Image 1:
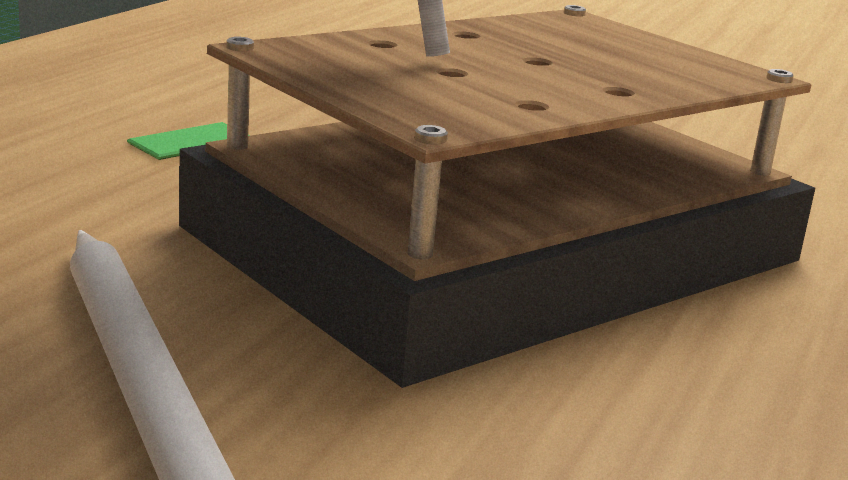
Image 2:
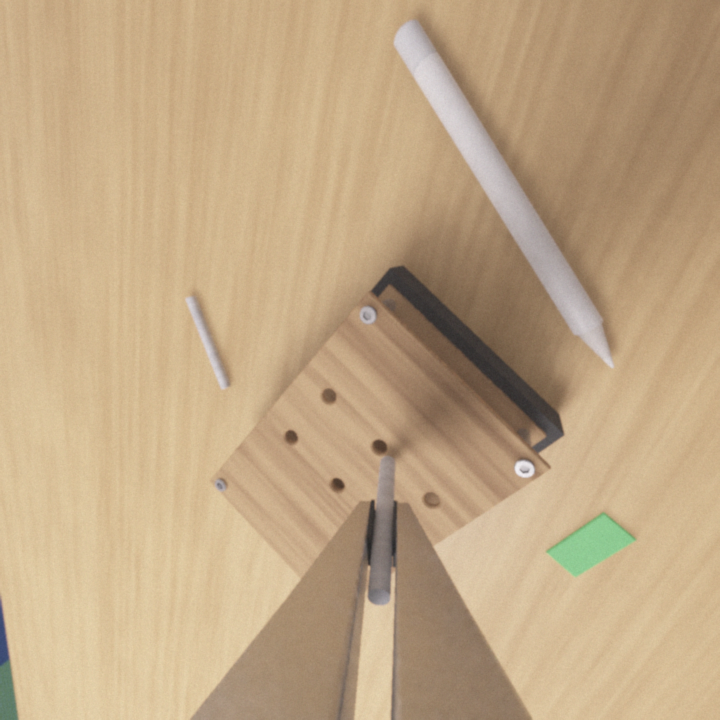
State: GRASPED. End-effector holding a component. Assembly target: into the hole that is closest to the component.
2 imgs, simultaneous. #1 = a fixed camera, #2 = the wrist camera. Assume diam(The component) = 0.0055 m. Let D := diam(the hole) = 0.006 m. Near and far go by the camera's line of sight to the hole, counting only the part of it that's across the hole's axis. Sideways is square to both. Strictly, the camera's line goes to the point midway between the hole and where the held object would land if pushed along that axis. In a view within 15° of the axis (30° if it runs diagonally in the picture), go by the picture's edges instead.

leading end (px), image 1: (438, 54)
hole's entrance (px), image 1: (452, 72)
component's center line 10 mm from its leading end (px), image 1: (431, 10)
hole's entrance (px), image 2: (379, 447)
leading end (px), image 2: (387, 462)
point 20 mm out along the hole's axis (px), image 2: (359, 476)
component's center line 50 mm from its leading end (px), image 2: (379, 587)
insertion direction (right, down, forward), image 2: [0.36, -0.26, 0.90]
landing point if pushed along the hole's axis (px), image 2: (390, 458)
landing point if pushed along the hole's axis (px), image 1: (436, 66)

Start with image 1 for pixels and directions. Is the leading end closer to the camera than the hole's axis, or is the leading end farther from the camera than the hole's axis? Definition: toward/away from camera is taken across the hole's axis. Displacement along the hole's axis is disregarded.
farther

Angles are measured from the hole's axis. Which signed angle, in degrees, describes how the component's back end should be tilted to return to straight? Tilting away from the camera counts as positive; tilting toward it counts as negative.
-7.4°

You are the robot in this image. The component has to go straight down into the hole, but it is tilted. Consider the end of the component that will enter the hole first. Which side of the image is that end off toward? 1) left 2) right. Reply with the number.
2

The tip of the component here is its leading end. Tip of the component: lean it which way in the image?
Left

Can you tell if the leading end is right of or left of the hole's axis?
left

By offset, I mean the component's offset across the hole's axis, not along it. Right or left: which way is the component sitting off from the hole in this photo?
left

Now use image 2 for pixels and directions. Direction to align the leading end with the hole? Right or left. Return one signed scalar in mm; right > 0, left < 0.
-5
